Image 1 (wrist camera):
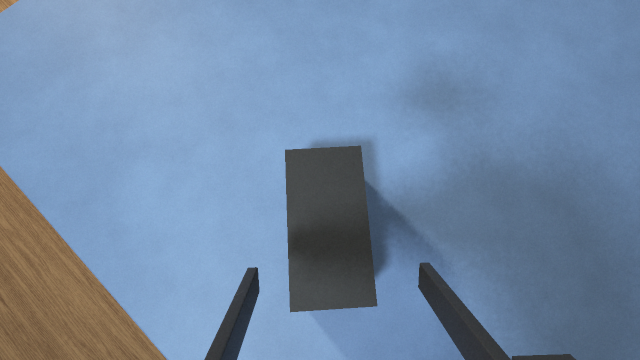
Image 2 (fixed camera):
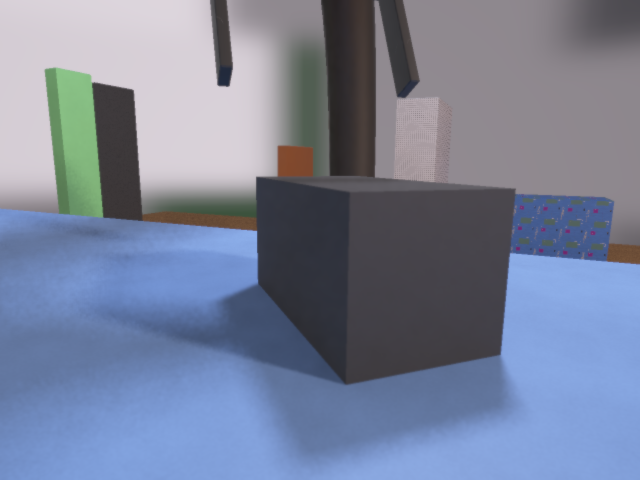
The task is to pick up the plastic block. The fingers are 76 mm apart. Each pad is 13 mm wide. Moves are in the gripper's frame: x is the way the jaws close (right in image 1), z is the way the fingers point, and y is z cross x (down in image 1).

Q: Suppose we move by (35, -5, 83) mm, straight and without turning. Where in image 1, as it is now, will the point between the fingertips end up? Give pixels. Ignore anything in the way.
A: (375, 211)

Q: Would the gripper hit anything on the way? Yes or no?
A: Yes

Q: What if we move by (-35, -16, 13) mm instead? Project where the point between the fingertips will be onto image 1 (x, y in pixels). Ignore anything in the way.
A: (268, 237)

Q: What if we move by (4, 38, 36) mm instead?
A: (341, 299)
